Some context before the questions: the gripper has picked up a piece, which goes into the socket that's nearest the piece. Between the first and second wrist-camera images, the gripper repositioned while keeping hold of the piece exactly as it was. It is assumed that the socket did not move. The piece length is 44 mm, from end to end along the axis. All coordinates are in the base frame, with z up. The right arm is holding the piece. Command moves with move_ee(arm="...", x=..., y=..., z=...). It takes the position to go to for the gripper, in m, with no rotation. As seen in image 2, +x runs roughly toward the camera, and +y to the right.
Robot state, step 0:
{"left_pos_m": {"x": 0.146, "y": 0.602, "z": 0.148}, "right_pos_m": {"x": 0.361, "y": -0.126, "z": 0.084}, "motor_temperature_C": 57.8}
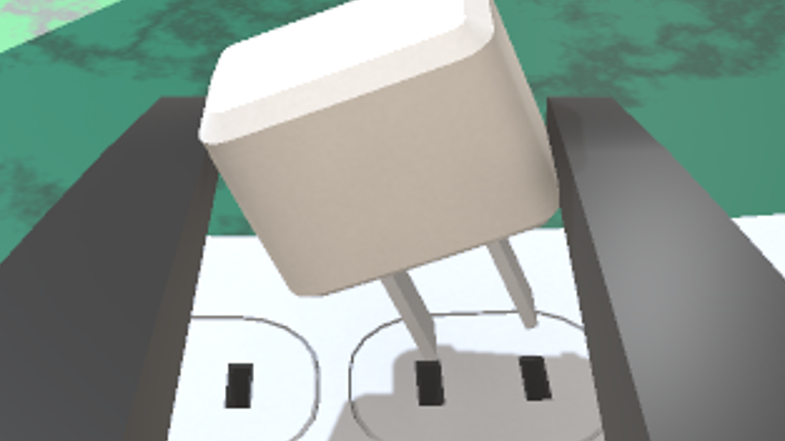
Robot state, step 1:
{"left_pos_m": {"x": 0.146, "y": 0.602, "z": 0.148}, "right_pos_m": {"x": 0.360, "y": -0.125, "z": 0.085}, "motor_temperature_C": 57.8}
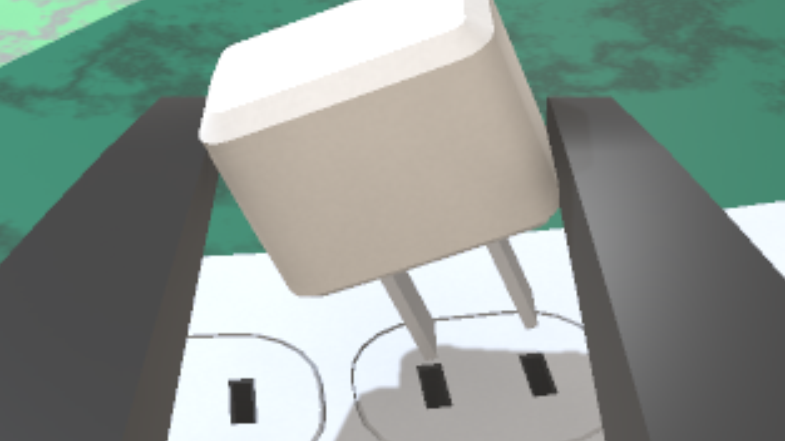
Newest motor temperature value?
57.8 C
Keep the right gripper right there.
move_ee(arm="right", x=0.360, y=-0.125, z=0.085)
